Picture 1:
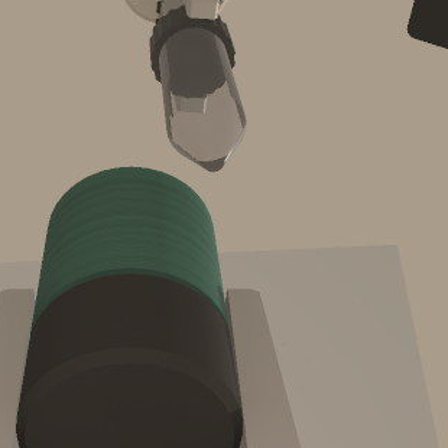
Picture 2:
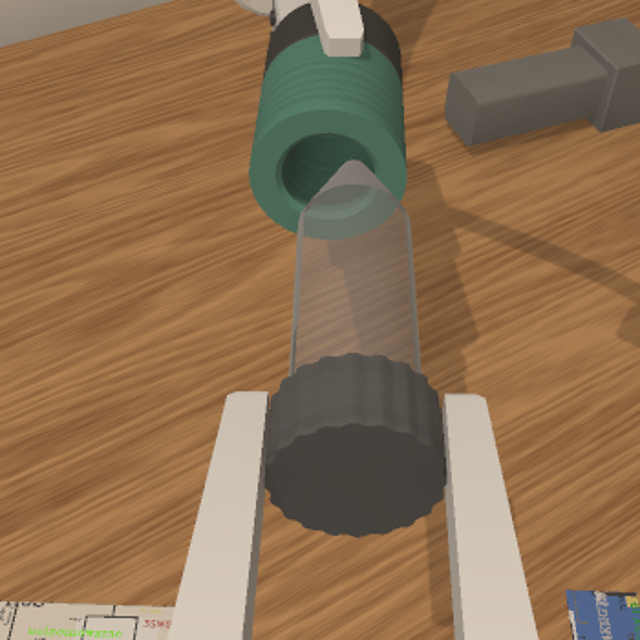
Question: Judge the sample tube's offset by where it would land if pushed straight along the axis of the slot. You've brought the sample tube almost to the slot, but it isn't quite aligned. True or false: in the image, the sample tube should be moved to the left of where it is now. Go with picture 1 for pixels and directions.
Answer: True
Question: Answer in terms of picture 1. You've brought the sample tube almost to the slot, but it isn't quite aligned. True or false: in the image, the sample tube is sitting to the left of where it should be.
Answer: False
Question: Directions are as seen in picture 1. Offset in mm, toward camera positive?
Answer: 2.9 mm
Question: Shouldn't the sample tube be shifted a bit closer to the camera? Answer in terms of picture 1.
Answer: No
